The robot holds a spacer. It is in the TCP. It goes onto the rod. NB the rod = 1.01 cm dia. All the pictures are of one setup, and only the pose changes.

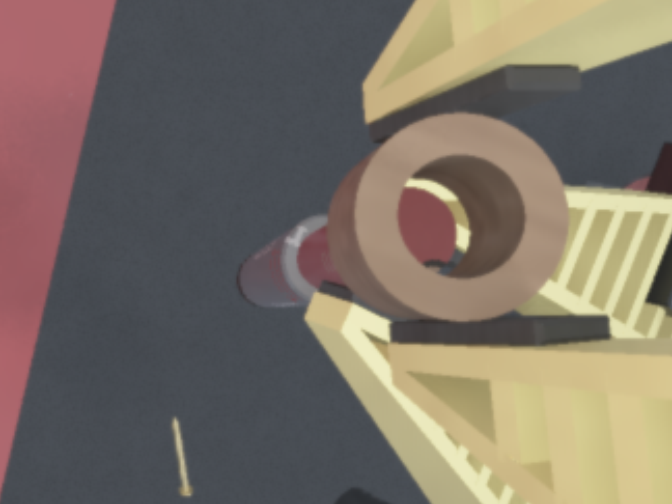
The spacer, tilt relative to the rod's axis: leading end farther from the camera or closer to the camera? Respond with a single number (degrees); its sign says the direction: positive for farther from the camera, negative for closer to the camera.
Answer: 0

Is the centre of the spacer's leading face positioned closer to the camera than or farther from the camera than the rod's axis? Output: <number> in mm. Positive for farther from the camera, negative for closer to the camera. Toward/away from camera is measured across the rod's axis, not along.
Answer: 0.0

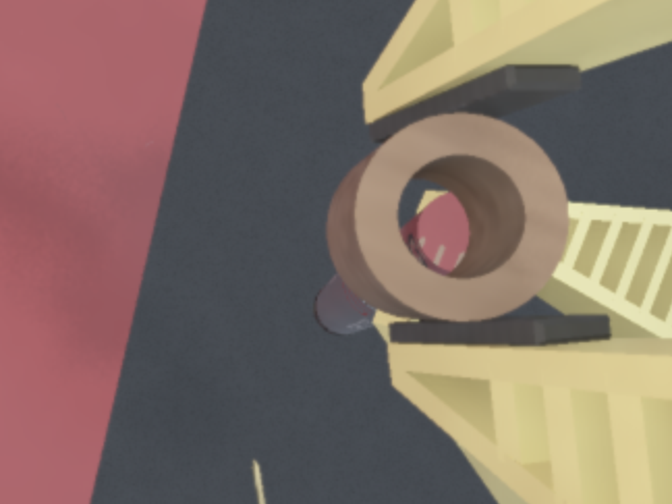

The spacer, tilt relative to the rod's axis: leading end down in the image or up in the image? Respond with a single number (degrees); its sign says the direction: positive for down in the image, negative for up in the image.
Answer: -4

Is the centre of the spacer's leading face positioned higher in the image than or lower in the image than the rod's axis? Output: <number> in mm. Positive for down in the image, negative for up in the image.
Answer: 2.3

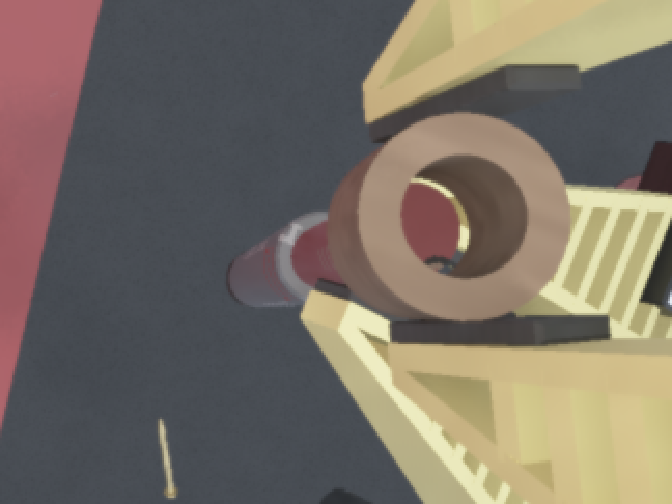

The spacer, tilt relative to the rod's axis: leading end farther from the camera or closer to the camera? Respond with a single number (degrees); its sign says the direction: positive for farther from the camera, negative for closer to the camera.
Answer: 0

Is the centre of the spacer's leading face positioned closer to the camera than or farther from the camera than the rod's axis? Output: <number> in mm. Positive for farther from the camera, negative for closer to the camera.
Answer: 0.2

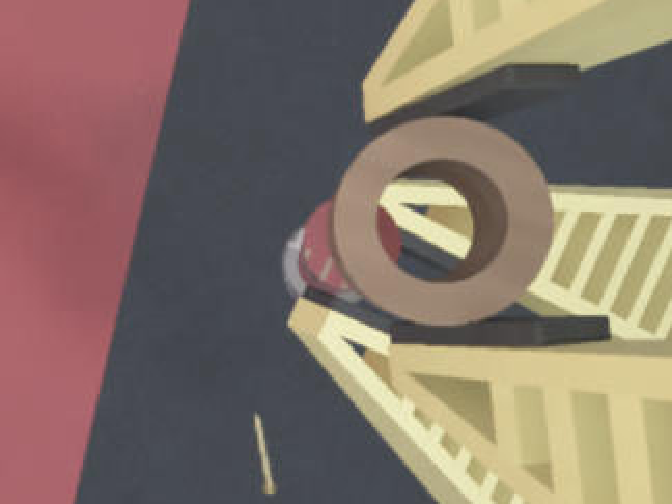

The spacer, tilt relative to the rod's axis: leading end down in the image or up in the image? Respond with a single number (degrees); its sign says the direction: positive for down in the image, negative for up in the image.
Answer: -2

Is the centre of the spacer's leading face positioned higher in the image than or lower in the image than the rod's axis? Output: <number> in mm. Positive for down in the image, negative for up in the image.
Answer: -1.4

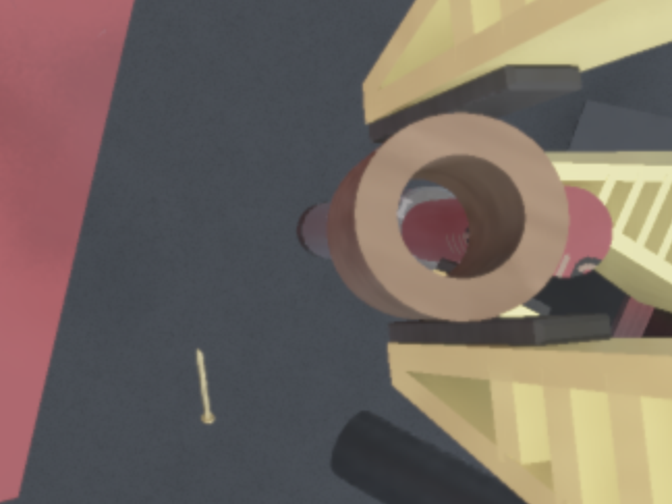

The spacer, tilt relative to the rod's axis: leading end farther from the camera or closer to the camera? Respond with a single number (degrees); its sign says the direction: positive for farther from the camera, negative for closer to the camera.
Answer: 1

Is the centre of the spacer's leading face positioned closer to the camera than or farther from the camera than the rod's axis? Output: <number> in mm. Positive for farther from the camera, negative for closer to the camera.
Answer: -18.4

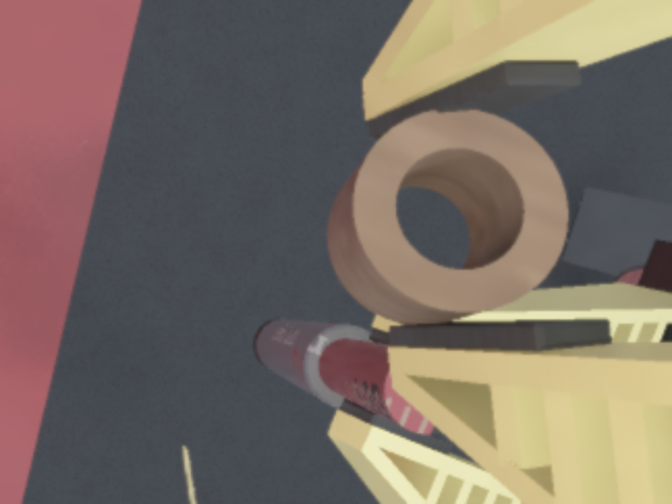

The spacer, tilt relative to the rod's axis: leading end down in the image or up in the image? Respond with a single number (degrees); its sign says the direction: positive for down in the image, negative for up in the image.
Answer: 6

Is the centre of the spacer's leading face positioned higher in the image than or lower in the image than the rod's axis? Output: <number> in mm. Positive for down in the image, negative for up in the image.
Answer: -17.6

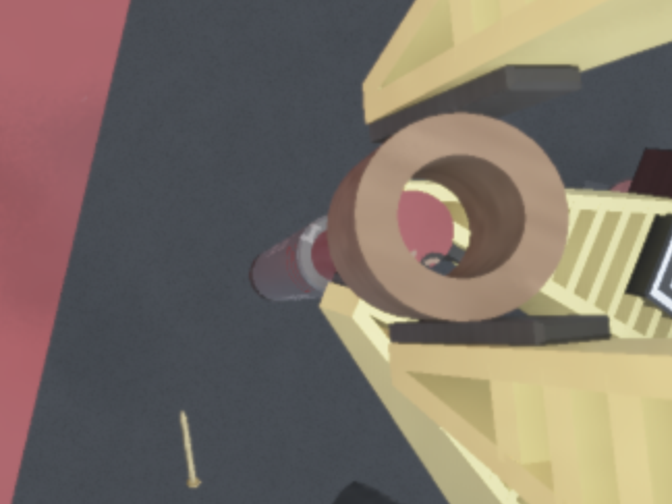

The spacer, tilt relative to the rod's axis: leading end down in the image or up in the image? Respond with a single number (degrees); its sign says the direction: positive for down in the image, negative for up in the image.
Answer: 0

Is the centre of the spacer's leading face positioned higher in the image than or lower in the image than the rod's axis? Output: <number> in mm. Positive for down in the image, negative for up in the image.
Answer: 1.8

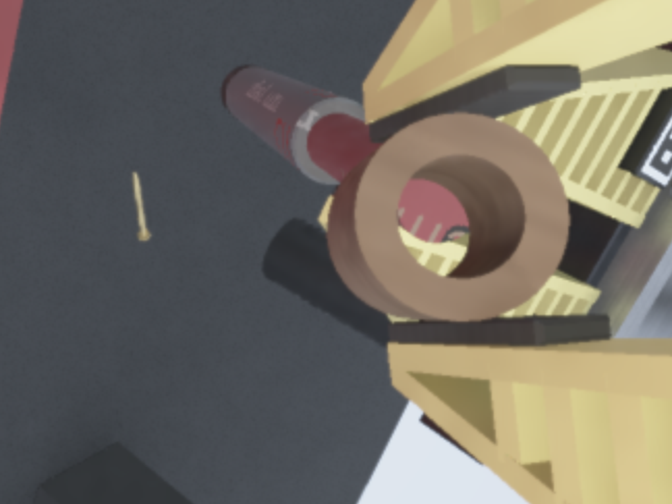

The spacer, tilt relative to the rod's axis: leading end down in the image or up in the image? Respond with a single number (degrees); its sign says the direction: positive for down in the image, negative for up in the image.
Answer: 19

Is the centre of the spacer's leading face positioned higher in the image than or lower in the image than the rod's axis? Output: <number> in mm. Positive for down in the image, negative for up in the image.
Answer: 0.7
